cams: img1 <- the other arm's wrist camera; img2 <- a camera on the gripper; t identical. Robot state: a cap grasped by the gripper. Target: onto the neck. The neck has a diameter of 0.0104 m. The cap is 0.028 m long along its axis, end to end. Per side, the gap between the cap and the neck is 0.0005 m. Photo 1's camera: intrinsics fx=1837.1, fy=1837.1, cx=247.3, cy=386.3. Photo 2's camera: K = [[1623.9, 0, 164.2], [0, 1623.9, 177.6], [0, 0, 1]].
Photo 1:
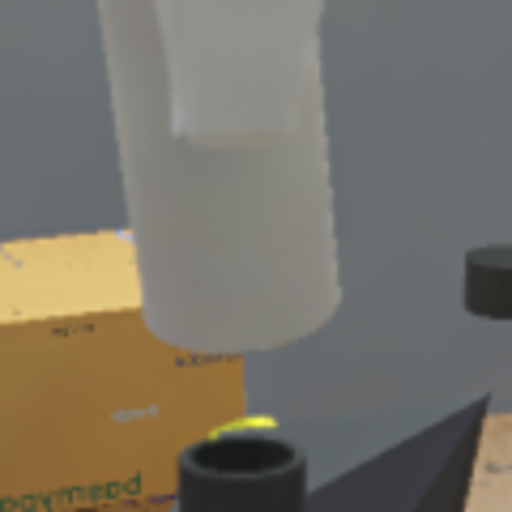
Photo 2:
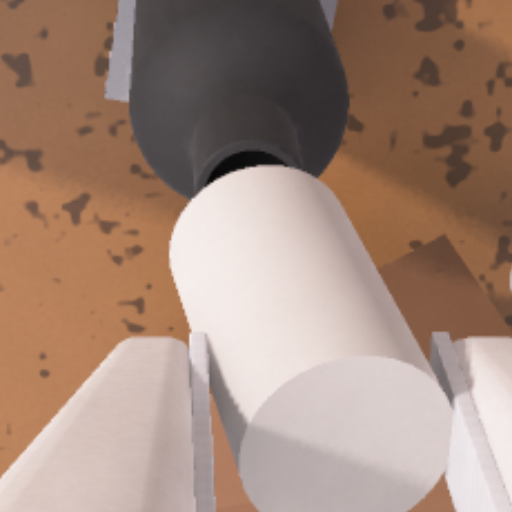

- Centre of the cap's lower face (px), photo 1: (241, 308)
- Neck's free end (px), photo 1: (241, 455)
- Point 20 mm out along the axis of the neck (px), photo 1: (237, 210)
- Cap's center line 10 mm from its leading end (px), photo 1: (228, 190)
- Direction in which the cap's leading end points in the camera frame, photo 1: [0.10, 0.87, 0.49]
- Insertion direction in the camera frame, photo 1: [0.02, 0.95, 0.31]
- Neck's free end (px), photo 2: (251, 194)
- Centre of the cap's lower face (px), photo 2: (258, 245)
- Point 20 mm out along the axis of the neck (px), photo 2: (264, 285)
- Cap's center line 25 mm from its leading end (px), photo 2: (335, 421)
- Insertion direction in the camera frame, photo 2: [0.00, -0.35, 0.94]
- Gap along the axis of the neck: 12.2 mm
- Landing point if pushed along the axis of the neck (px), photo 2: (251, 192)
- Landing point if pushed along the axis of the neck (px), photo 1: (244, 455)

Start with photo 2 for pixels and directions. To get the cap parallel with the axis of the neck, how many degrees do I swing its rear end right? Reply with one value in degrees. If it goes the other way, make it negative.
-8

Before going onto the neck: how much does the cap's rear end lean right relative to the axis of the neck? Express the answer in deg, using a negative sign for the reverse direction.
8

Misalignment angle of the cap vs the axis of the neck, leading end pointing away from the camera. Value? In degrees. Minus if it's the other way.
-9

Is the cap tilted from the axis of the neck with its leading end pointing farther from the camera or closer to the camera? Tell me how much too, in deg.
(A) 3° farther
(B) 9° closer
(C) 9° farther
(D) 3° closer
B
